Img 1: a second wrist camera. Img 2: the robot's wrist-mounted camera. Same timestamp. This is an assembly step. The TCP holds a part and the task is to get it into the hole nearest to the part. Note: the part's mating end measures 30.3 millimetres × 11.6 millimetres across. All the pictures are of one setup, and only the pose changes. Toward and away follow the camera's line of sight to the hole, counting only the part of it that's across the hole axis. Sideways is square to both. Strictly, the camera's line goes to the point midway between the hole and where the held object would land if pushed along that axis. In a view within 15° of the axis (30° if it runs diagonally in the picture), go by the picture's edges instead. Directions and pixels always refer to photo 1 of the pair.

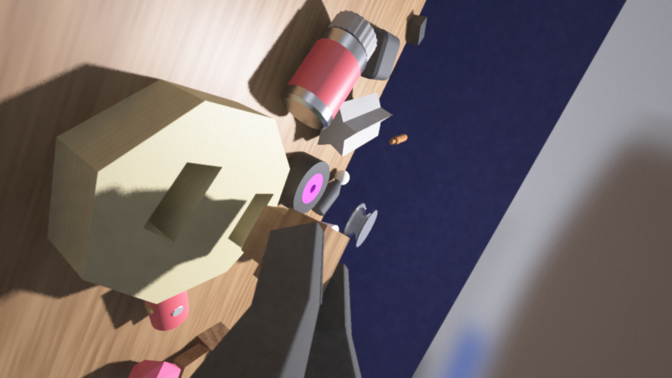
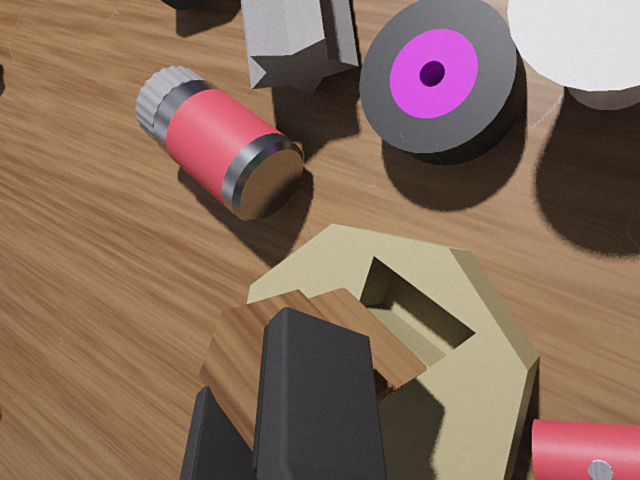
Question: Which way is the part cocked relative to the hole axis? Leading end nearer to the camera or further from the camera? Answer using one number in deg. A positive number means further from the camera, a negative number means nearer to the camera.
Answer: 17

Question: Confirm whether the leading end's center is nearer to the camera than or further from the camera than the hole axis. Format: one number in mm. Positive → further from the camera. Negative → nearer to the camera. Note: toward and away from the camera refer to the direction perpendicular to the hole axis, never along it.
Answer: -6.7

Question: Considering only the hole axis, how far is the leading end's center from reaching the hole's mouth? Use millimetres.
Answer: 13.6 mm

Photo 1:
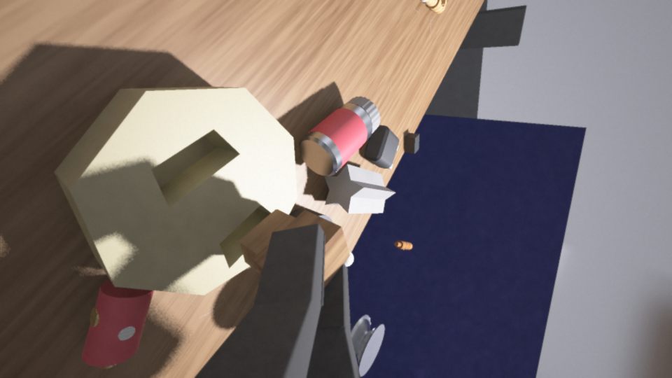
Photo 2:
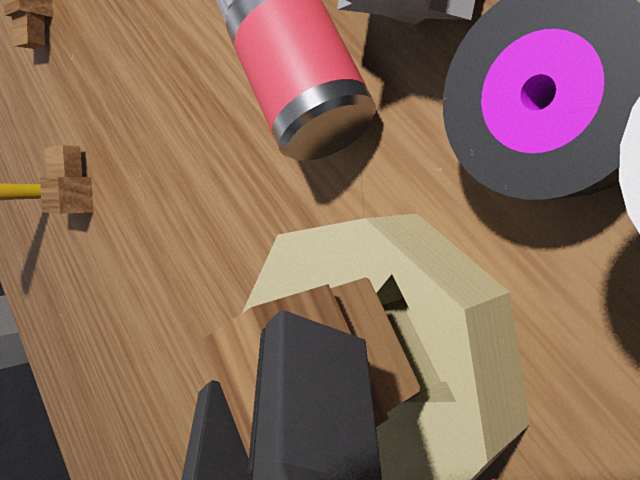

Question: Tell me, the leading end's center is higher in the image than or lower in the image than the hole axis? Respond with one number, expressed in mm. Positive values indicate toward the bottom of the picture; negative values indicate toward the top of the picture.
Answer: -3.8

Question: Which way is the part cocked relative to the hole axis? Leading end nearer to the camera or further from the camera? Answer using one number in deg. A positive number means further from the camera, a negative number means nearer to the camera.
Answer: 2

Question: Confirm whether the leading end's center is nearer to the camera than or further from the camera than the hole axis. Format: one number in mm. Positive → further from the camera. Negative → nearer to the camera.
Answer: 1.1

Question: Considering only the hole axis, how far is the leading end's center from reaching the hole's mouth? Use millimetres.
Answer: 6.9 mm
